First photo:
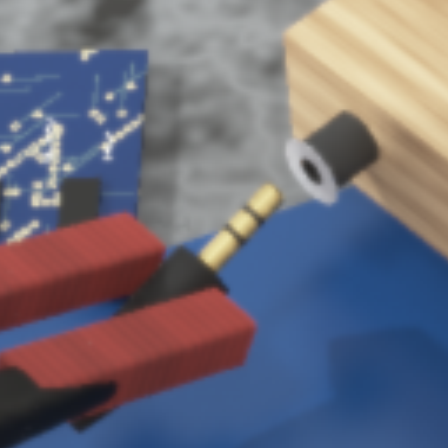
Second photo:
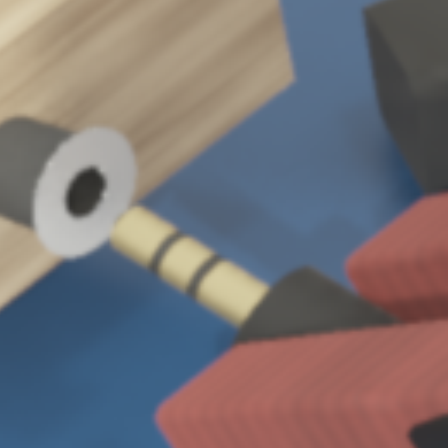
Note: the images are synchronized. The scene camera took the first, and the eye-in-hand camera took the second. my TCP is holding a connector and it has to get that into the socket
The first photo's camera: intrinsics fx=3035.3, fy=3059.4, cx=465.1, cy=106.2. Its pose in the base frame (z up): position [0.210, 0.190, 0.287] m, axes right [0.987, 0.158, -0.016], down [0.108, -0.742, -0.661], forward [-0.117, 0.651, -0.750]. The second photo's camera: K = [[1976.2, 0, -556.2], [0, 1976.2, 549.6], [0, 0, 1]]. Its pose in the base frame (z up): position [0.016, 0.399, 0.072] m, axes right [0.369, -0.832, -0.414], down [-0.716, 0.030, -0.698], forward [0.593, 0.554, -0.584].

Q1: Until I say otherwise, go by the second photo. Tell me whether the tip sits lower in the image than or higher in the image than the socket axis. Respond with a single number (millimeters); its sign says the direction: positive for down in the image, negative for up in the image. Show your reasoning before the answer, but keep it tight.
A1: Tip at (122,224), socket at (84,192)
Gap along the axis ≈ 5.1 mm
Pushed straight in, it lands at (74,206)
Its miss has a component of 16.6 px down in the image
Scale that way ≈ 13.51 px/mm
Offset = 16.6 / 13.51 = 1.2 mm
Answer: 1.2
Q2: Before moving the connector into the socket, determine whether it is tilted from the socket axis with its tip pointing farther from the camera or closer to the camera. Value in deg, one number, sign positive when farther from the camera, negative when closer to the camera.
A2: -14
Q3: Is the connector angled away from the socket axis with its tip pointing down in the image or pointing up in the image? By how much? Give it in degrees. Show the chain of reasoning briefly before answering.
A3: Tip at (122,224)
10 mm back along its center line: (228,291)
If it were straight, that would be at (225,261)
The difference has a component of 27.4 px down in the image
At about 14.53 px/mm, that's 27.4 / 14.53 = 1.9 mm
Its rear end leans asin(1.9 / 10) = 11° that way, so its tip points up in the image
Answer: Up, 11 degrees
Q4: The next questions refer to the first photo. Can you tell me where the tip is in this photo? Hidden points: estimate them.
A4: (277,190)
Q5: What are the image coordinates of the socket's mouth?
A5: (311,171)
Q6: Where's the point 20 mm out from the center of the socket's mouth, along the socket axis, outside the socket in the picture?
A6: (197,256)
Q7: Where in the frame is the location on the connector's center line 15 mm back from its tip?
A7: (199,273)
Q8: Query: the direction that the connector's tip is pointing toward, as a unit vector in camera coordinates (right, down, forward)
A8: [0.67, -0.71, 0.21]
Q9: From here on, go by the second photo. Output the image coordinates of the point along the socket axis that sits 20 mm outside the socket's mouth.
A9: (291,266)
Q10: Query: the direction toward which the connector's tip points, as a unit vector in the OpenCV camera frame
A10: [-0.57, -0.58, 0.58]
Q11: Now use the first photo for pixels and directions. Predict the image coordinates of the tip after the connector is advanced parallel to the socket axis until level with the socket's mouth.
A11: (305,169)
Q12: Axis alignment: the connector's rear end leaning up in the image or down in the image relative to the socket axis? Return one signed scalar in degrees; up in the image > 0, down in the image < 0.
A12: -10
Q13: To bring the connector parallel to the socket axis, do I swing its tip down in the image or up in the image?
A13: Down
